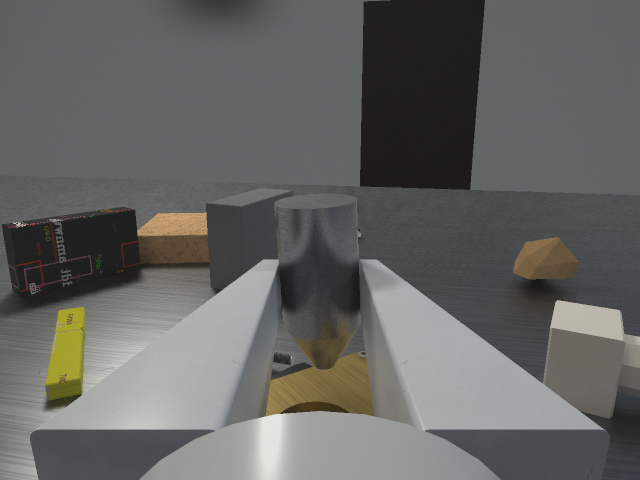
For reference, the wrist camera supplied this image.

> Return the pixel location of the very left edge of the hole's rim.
[273, 425]
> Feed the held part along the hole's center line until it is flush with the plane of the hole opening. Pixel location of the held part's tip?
[324, 416]
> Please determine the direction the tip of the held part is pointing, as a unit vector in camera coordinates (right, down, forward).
[0.05, 0.97, 0.26]
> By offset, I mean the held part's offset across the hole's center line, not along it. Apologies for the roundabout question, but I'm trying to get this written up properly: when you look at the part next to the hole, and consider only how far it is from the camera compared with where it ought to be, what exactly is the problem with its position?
It's too far from the camera
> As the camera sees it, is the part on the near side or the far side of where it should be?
the far side
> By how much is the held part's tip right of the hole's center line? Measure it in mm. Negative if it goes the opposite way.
4
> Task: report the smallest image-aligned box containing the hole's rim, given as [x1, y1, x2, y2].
[273, 401, 356, 452]
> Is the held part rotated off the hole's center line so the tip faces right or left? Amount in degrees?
Right, 3°
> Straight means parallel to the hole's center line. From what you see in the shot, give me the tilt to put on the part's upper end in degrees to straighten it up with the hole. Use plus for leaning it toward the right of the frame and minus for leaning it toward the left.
3°
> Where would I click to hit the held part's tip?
[324, 364]
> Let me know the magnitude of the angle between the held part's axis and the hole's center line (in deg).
3°
